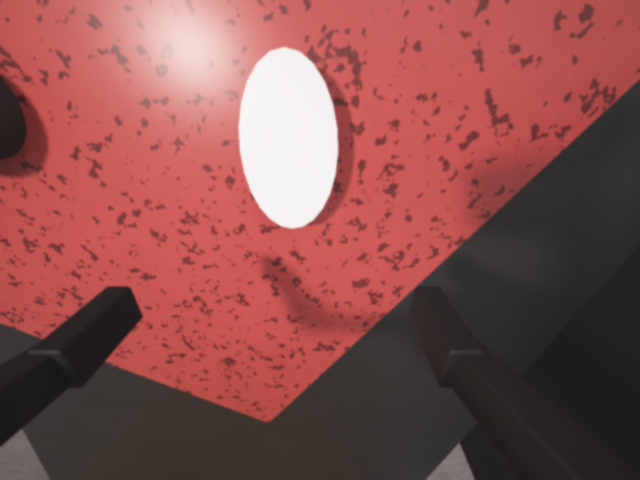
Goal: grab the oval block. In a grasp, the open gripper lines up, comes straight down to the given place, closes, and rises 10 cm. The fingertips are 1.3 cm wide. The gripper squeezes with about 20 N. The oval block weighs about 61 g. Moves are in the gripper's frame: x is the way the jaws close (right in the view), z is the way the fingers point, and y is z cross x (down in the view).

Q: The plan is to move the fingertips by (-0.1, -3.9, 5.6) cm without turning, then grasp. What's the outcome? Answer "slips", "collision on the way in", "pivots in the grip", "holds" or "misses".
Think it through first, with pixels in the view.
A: Open fingertips: (180, 171) and (386, 170)
Their height above the table: 2.4 cm
Way in: clear.
Between the pads: nothing. They close 0.4 cm short of it.
Answer: misses
